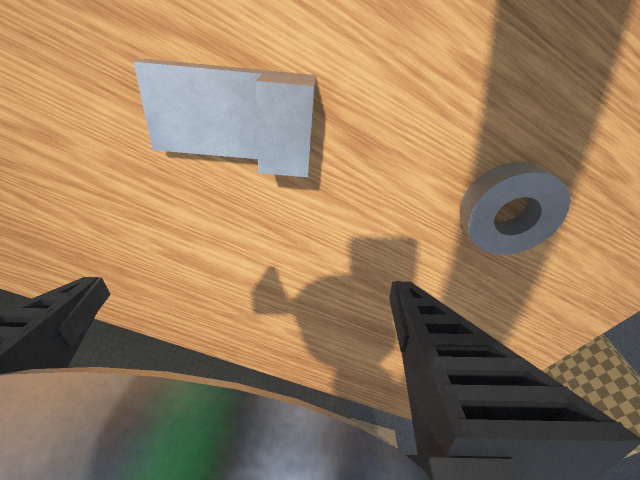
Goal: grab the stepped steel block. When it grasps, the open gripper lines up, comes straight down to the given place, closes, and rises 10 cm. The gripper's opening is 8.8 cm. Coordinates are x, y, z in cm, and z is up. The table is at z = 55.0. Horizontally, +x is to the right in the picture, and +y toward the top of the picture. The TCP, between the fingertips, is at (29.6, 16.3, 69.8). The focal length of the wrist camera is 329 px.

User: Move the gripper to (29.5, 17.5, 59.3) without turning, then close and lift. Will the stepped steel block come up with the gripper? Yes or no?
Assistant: No
